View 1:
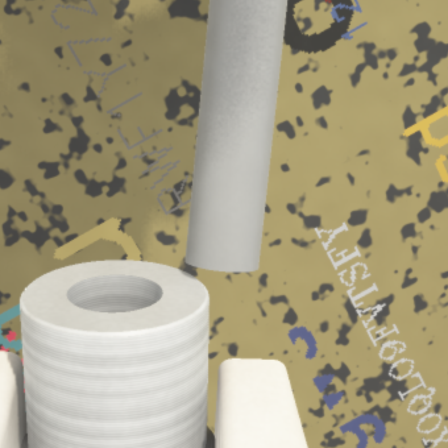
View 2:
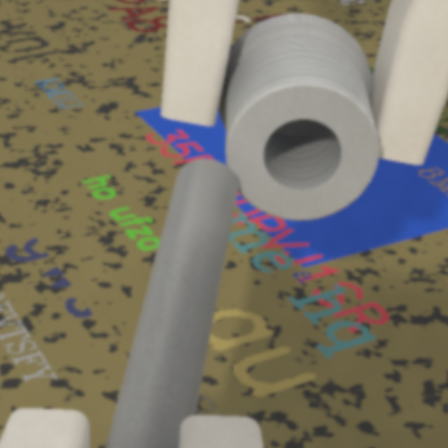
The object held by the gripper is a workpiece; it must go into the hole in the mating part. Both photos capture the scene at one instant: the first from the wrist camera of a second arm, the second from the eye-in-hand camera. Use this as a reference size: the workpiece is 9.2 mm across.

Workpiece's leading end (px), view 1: [221, 264]
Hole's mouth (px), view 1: [115, 292]
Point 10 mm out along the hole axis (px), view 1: [113, 211]
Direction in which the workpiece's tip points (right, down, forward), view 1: [-0.09, 0.98, 0.17]
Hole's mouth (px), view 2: [302, 155]
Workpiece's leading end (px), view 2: [207, 184]
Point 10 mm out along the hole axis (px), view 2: [306, 187]
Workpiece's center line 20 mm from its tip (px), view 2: [186, 274]
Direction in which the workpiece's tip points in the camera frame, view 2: [0.13, -0.65, 0.75]
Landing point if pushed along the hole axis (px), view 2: [207, 181]
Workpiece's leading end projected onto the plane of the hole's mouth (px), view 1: [221, 272]

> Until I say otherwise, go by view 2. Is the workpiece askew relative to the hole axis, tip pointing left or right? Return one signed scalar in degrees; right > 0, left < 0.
7

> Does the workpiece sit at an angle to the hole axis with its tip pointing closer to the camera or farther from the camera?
Closer

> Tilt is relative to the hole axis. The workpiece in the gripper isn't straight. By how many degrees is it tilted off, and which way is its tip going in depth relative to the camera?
9°, tip toward the camera

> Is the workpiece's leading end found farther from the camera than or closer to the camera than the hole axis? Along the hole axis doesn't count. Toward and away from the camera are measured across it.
Farther

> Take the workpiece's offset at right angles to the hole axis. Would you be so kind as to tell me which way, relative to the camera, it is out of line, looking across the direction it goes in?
Away from the camera

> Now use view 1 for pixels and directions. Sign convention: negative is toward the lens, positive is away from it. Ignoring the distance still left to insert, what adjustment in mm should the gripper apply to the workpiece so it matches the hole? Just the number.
-6
